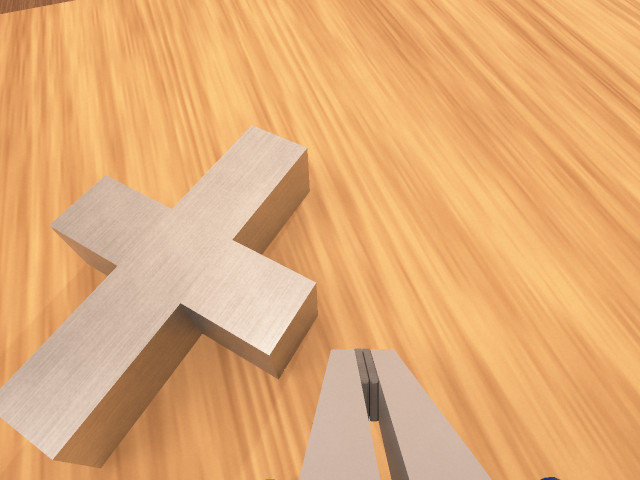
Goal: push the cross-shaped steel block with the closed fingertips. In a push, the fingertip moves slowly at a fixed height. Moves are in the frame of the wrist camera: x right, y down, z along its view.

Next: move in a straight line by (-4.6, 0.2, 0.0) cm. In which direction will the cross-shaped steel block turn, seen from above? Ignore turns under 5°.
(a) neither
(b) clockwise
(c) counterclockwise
b
